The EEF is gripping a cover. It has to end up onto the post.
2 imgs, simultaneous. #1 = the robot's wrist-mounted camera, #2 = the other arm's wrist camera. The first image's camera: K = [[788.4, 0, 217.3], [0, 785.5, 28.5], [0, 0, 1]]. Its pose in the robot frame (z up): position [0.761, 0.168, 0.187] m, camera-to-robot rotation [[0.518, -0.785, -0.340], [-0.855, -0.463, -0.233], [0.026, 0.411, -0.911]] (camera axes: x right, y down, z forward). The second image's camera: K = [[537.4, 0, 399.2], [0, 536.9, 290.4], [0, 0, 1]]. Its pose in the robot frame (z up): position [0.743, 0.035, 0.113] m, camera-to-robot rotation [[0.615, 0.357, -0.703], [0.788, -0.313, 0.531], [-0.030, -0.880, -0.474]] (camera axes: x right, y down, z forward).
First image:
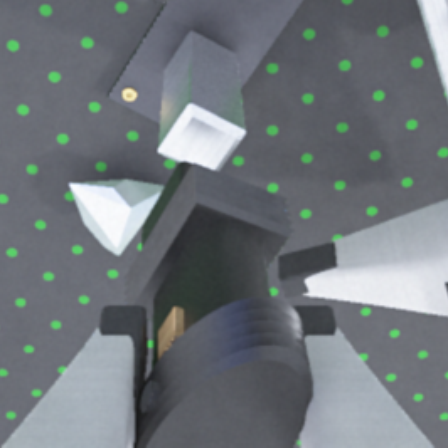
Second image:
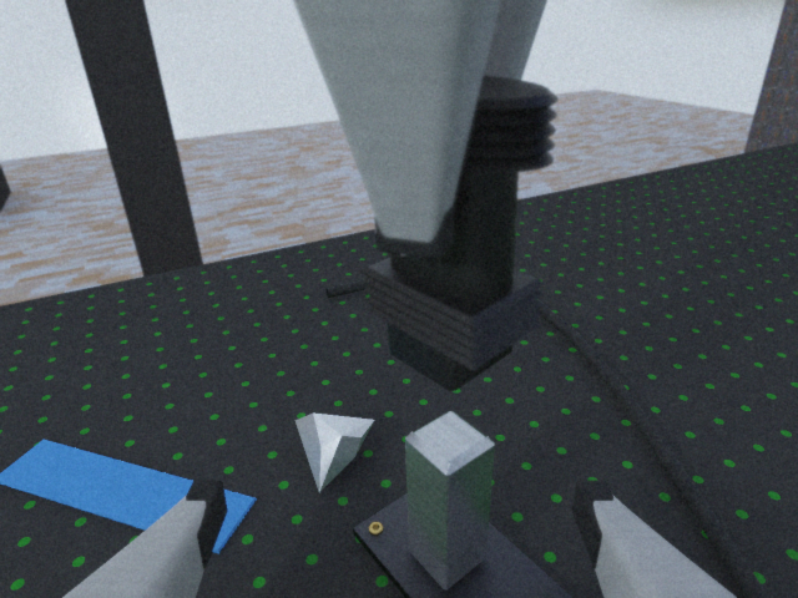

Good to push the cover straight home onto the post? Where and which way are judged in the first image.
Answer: Not yet. Turn the cover 4 degrees clockwise, as seen from its tail end. Then guide it straight on.
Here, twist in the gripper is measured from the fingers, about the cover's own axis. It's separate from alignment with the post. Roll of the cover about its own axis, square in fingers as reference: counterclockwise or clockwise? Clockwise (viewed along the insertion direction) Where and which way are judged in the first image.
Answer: clockwise
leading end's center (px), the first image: (202, 209)
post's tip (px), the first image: (201, 146)
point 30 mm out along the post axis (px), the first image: (202, 217)
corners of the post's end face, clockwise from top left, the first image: (191, 111), (241, 137), (211, 178), (162, 154)
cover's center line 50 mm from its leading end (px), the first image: (214, 391)
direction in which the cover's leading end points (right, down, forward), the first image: [-0.06, -0.43, 0.90]
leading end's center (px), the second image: (450, 351)
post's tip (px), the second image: (449, 435)
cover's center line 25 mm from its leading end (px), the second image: (448, 259)
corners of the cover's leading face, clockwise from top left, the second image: (387, 353), (448, 317), (515, 350), (452, 394)
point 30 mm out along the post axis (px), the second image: (451, 340)
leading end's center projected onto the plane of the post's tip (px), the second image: (448, 435)
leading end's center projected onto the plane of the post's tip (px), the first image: (201, 146)
